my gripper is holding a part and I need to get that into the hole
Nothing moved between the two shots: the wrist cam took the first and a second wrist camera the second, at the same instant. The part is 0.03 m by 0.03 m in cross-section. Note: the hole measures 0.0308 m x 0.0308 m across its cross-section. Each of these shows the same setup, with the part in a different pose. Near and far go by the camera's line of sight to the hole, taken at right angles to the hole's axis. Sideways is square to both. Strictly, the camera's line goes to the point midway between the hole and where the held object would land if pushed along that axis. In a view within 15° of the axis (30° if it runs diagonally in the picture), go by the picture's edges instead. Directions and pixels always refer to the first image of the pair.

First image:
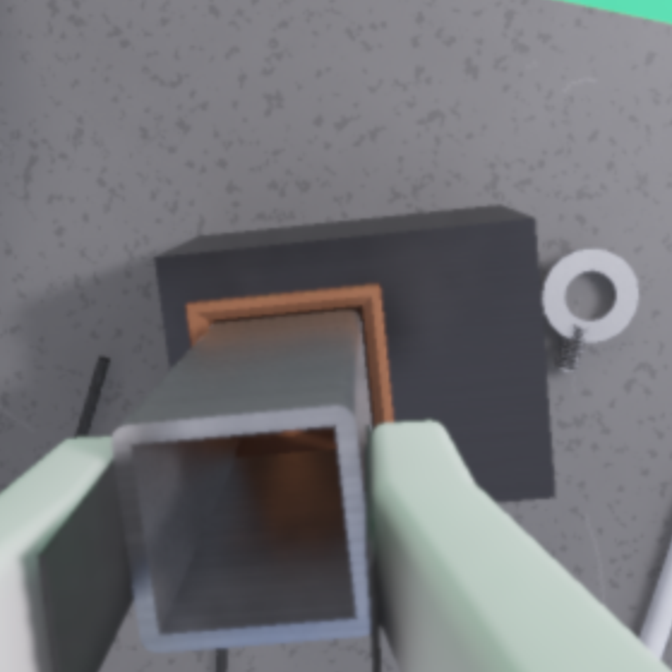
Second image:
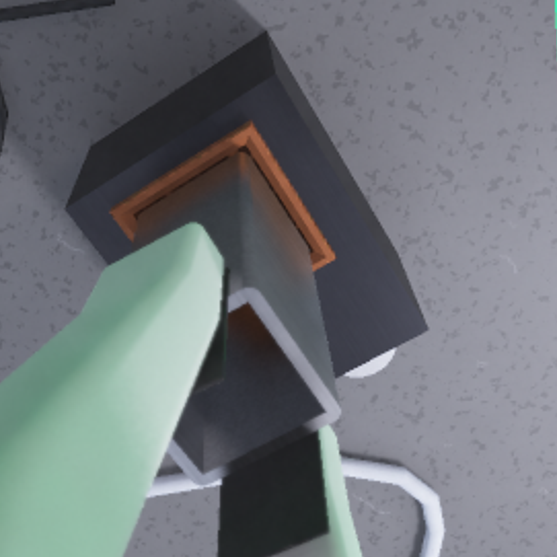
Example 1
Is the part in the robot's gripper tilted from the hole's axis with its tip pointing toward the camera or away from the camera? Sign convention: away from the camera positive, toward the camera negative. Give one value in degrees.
0
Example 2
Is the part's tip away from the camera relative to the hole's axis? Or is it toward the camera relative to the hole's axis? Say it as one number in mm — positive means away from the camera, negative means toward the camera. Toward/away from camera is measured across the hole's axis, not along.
0.1
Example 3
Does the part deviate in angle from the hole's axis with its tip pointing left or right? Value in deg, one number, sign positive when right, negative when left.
0
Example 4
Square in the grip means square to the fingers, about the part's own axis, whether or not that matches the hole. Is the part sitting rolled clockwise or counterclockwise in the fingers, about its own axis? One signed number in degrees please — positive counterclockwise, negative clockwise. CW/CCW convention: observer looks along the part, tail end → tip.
3

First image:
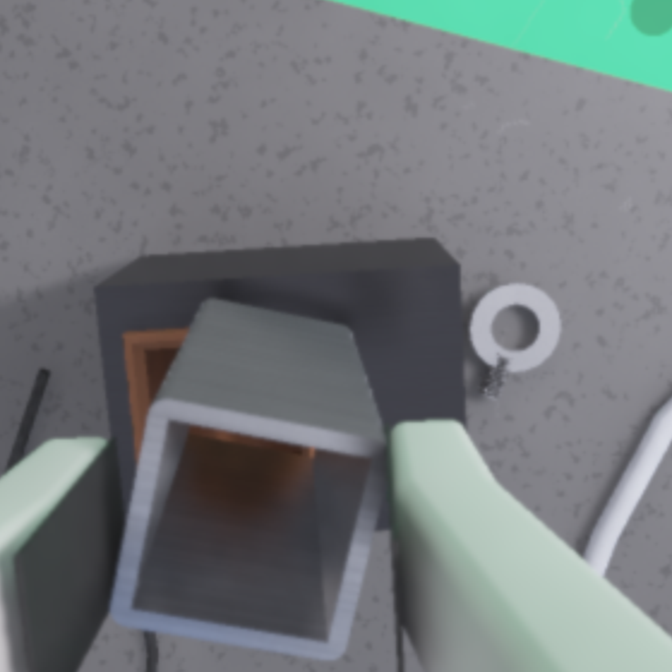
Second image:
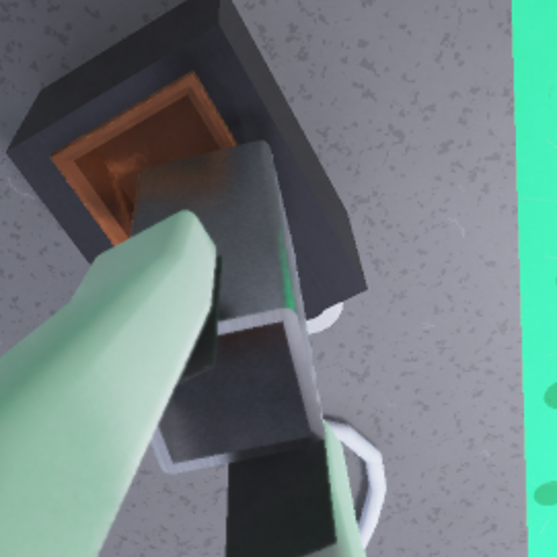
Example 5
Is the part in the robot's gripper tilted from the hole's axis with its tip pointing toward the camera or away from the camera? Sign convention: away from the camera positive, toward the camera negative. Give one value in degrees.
1
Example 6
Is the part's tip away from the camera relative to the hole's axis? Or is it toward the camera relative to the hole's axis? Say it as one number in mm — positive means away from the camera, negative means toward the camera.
-11.6
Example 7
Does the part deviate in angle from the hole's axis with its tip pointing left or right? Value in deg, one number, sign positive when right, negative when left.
-3
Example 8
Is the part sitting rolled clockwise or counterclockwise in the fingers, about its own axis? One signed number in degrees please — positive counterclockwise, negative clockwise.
-16

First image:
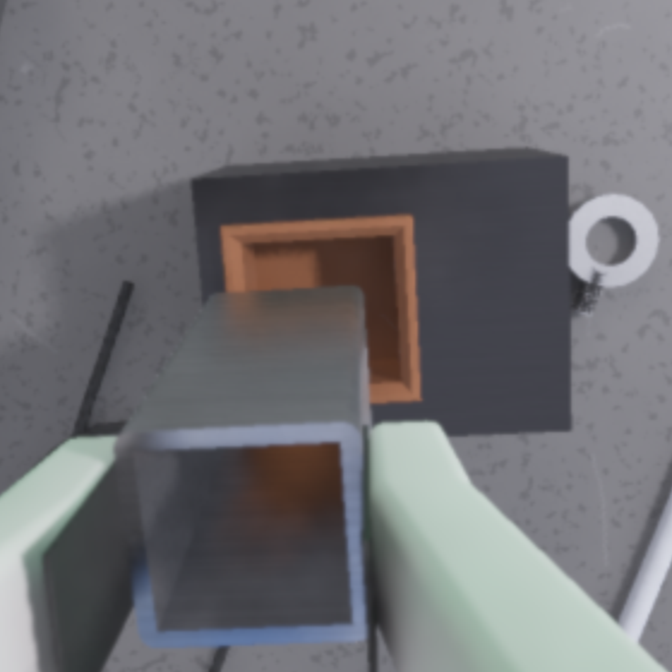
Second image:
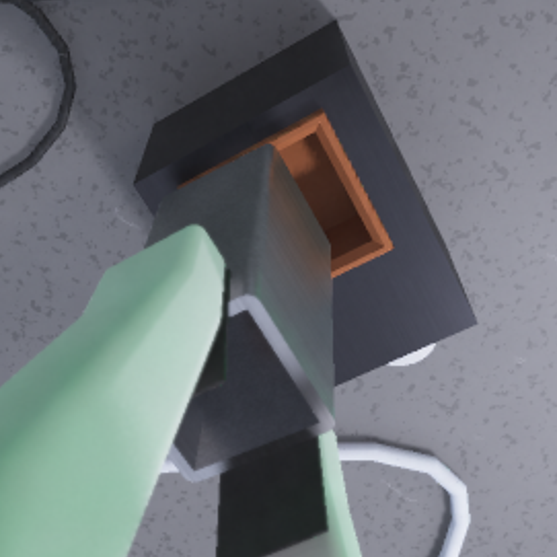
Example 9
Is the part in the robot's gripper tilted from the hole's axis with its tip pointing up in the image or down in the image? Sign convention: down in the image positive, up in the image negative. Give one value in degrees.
-3
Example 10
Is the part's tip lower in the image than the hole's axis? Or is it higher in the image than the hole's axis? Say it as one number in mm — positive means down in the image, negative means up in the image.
7.9
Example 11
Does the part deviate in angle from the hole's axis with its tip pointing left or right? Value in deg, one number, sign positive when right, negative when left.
0
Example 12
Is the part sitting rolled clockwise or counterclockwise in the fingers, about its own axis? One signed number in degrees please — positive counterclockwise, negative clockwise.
0

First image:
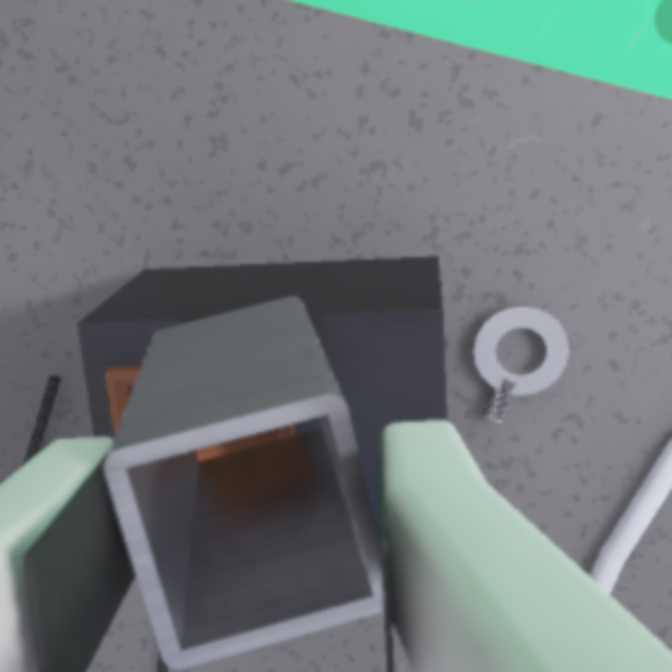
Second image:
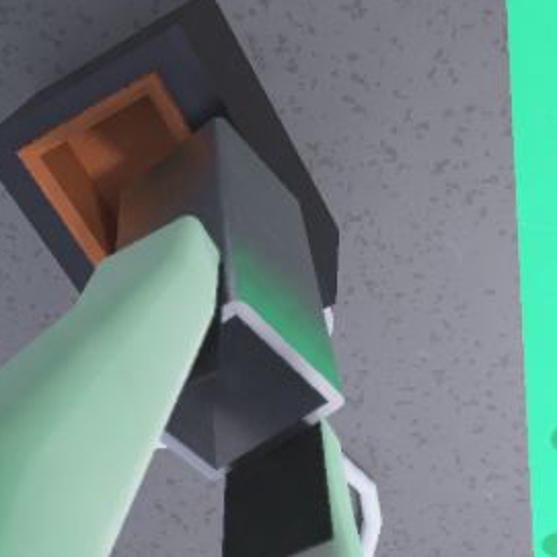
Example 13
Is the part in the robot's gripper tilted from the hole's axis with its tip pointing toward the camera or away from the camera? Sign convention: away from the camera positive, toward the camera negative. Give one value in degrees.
10
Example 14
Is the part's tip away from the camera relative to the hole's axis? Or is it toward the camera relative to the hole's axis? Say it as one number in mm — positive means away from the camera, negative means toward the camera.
-20.3
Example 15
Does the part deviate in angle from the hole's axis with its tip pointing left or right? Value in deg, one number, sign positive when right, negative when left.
-8
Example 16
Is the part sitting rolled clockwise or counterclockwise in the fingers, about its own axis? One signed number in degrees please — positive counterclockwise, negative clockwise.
10

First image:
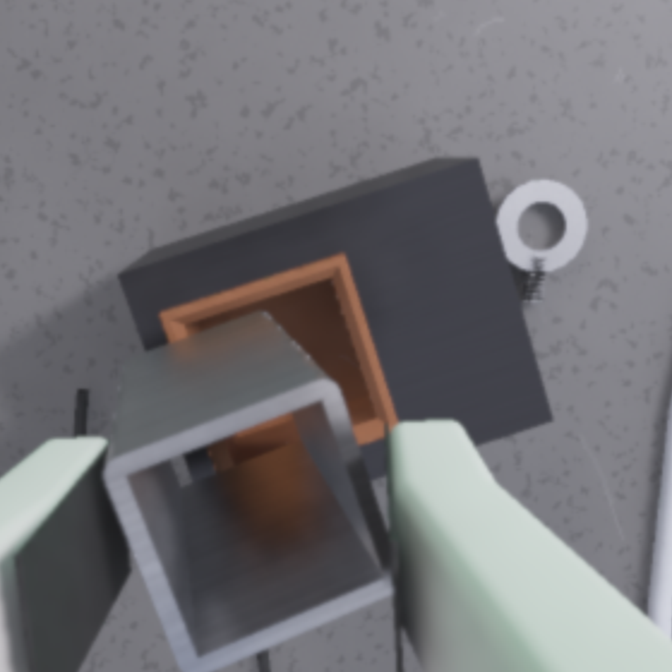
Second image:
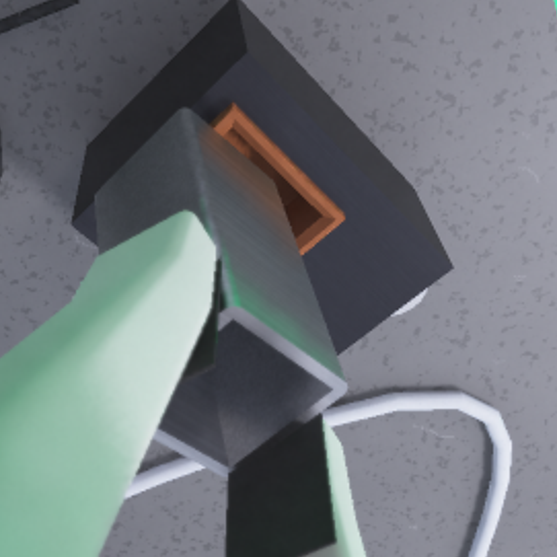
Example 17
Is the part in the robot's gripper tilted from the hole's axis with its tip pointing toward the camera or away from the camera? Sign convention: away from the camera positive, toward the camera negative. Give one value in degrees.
4
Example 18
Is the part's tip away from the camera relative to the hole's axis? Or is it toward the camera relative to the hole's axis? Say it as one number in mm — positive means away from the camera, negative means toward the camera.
6.9
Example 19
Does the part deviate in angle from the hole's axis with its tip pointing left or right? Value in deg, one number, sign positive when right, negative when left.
-8
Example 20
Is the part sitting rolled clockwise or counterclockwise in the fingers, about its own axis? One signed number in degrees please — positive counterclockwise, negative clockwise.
15

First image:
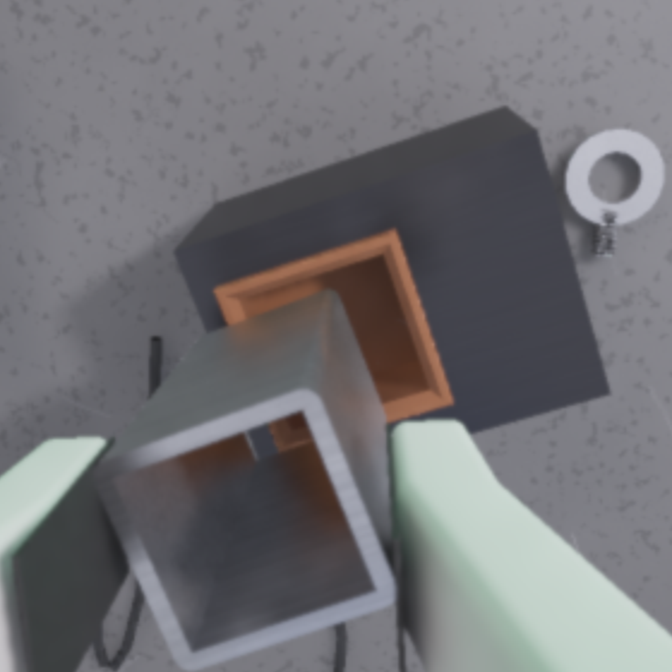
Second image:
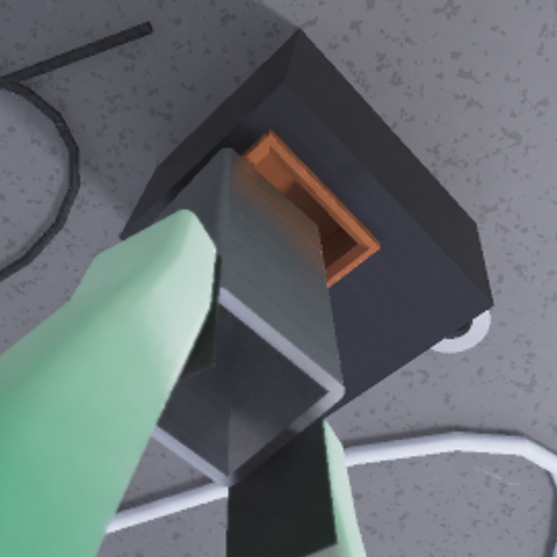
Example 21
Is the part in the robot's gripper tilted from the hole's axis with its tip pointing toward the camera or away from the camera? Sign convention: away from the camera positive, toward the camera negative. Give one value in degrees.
7
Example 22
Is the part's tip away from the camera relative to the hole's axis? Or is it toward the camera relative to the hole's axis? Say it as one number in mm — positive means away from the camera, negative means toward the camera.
6.2
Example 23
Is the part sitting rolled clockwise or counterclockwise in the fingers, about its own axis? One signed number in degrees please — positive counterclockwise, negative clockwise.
18
